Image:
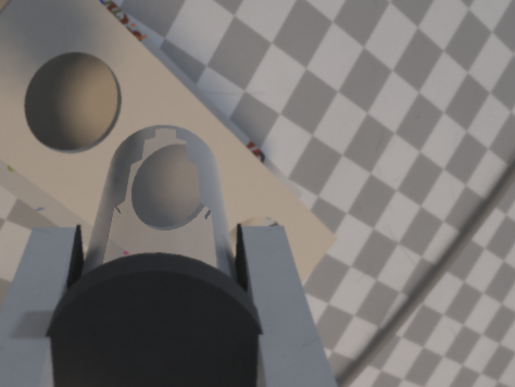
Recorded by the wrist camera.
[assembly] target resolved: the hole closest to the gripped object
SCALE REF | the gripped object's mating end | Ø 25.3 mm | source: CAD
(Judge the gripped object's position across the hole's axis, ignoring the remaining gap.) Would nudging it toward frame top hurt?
No
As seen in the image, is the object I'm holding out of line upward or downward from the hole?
downward
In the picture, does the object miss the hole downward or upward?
It misses downward in the picture.
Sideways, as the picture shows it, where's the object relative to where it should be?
Too far right
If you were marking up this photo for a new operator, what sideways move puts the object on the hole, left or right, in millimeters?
Left, 5.2 mm
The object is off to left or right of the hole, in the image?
Right
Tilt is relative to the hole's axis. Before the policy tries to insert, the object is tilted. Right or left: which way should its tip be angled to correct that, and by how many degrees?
Left, 27 degrees
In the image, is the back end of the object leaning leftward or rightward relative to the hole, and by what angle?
Leftward, 27°
